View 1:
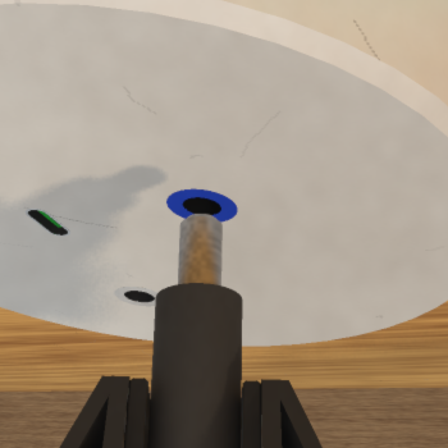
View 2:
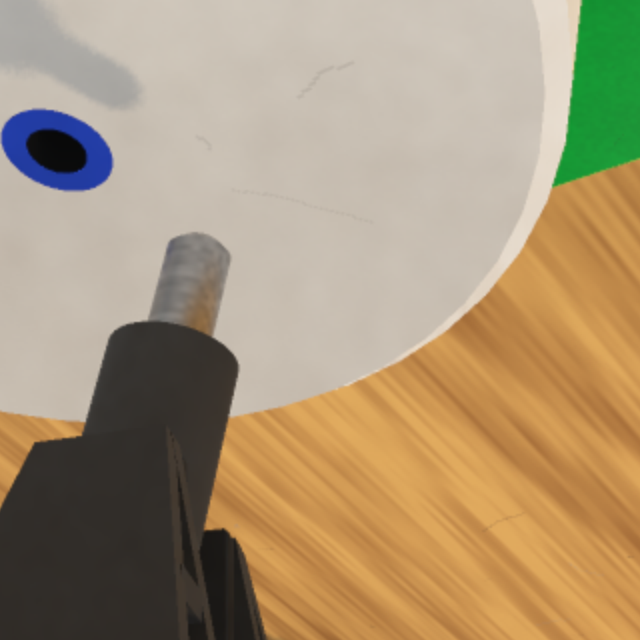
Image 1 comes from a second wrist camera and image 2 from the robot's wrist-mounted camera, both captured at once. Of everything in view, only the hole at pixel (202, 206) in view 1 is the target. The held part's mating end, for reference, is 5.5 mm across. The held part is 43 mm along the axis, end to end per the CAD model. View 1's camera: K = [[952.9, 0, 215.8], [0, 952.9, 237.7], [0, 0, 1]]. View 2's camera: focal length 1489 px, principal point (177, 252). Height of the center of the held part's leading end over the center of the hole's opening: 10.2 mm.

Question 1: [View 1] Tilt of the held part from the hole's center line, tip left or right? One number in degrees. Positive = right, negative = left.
-6

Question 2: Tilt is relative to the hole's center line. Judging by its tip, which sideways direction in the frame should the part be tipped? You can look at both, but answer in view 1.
Right

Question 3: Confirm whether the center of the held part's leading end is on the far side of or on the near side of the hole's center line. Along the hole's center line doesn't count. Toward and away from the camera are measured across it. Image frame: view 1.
Near side

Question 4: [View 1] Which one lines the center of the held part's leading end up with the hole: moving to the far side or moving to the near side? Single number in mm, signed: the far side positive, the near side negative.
16

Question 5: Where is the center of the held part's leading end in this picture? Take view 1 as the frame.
(201, 220)

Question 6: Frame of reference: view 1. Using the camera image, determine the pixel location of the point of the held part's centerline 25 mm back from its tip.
(195, 410)

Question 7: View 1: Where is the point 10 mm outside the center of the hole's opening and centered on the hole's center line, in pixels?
(193, 267)

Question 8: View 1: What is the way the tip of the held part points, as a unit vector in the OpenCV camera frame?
[0.02, -0.90, 0.43]

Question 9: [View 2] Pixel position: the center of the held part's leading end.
(200, 245)

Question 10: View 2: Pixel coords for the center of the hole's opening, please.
(56, 151)

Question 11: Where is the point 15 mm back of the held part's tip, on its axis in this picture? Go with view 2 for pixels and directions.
(162, 400)

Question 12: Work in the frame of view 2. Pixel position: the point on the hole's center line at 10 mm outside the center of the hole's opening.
(24, 233)

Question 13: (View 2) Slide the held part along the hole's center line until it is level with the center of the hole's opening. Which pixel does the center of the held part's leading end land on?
(227, 158)

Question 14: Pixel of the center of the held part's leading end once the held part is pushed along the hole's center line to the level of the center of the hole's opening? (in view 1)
(211, 152)
